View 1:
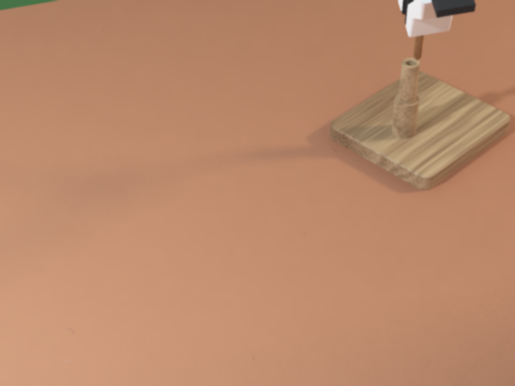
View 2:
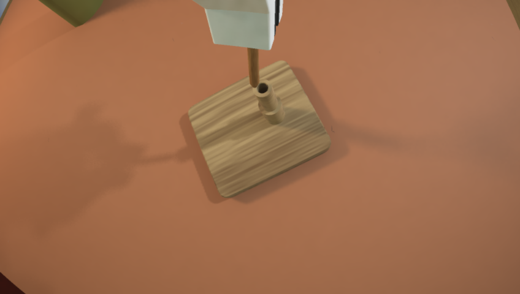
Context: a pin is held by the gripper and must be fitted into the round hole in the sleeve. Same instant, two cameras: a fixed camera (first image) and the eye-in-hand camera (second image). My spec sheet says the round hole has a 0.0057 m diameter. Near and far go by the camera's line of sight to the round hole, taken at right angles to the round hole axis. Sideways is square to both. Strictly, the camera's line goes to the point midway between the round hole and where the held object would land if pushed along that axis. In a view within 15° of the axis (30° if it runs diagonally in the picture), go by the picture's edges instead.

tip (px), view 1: [417, 58]
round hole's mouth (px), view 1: [411, 62]
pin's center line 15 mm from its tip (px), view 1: [419, 41]
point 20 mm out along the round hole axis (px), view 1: [414, 31]
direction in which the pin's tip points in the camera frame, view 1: [0.06, 0.51, 0.86]
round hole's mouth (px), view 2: [262, 88]
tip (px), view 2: [254, 86]
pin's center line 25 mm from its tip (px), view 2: [252, 48]
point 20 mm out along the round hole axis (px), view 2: [253, 70]
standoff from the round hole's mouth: 2 mm
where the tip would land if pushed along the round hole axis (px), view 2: [255, 87]
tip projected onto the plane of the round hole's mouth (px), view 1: [416, 61]
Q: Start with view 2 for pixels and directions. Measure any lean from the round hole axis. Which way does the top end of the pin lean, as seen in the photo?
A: Right
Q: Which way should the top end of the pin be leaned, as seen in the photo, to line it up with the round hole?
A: Left
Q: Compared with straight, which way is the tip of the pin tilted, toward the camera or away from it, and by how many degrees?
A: Toward the camera, 12°
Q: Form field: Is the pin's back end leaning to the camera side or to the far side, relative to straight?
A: The back end leans 12° to the far side.
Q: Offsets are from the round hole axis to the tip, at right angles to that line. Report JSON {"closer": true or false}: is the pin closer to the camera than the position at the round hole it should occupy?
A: {"closer": false}
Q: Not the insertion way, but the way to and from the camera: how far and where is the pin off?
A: 2 mm too far from the camera
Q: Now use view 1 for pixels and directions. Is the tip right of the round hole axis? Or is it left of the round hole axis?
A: right
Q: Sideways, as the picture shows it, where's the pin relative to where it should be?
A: Too far right
